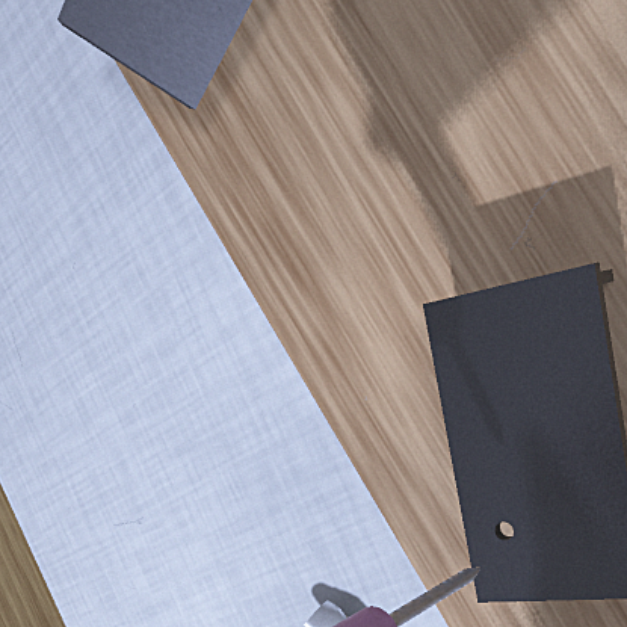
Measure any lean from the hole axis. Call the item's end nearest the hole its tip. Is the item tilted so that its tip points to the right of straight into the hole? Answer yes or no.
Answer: yes
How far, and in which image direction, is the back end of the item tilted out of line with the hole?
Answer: 8° to the left
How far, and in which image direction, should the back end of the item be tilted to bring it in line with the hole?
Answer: 8° to the right
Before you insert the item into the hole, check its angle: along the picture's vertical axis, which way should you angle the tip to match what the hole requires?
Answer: Down
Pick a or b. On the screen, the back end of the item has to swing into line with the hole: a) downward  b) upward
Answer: b
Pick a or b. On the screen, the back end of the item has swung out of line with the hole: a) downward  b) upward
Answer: a
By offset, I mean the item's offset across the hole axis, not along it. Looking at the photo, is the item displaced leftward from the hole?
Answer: No
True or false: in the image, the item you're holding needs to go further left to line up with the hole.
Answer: True
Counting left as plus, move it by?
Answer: 5 mm
